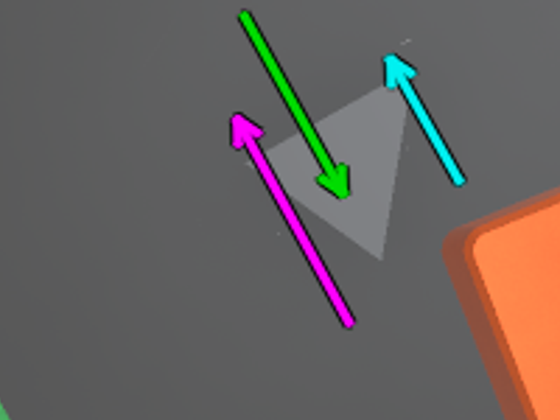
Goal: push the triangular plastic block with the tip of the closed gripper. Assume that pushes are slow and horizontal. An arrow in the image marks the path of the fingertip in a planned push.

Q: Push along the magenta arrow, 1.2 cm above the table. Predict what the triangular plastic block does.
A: It slides, and turns clockwise by about 20° (seen from above).
